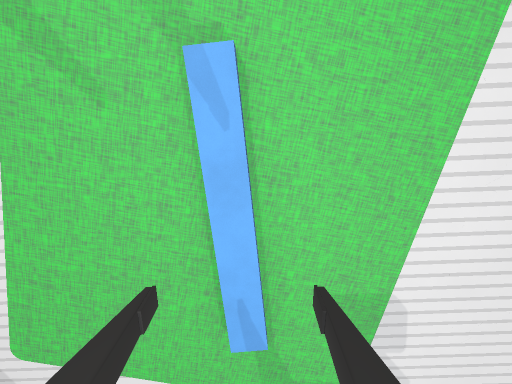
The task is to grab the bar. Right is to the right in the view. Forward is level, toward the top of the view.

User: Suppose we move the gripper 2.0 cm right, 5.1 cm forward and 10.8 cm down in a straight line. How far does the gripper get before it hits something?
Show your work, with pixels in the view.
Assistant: Path of the gripper's tip: [235, 295] to [268, 153]
Height above the table: 10.9 cm to 0.1 cm
After 10.2 cm, a finger hits the bar at [216, 174].
Answer: About 10.2 cm
